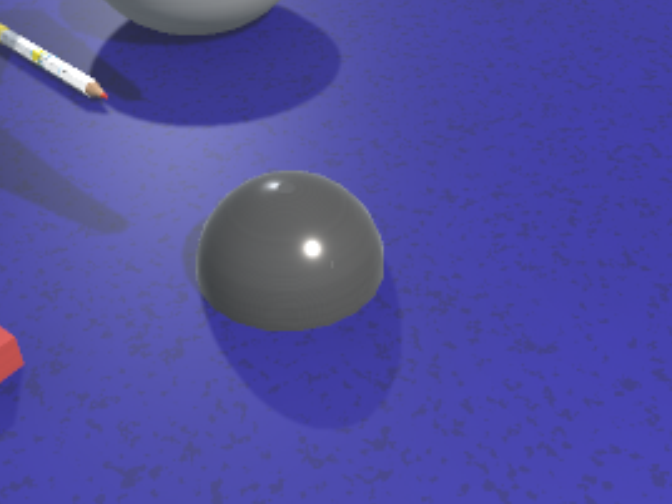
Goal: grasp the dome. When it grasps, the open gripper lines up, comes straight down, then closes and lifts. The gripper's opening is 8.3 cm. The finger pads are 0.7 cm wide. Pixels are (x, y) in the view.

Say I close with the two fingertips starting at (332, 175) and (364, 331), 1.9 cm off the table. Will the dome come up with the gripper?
No.
